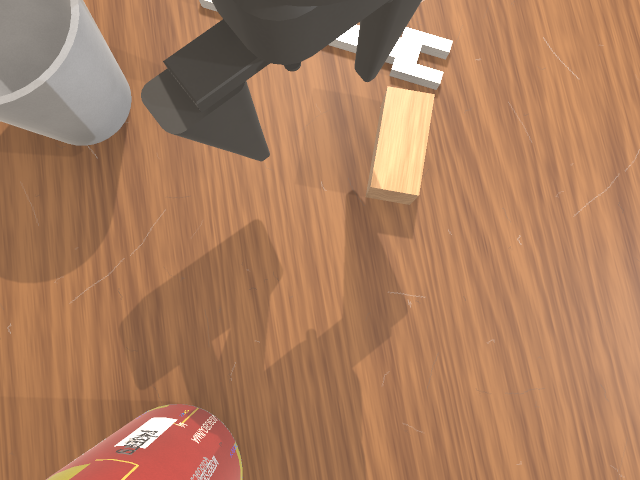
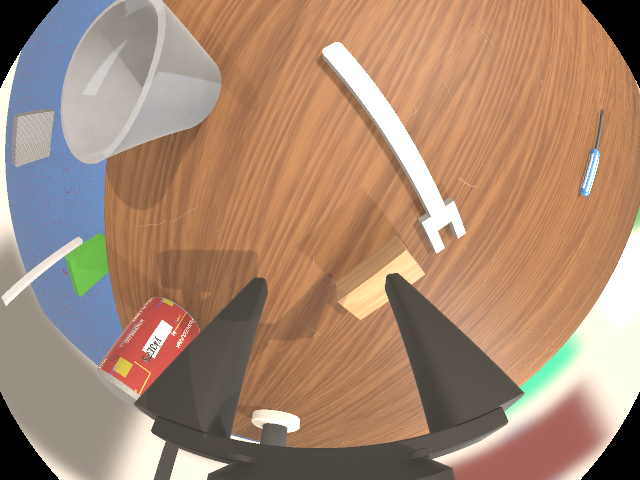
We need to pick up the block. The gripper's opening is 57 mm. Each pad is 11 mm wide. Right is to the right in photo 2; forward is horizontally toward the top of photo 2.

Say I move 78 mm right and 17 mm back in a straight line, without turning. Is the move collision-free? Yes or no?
Yes
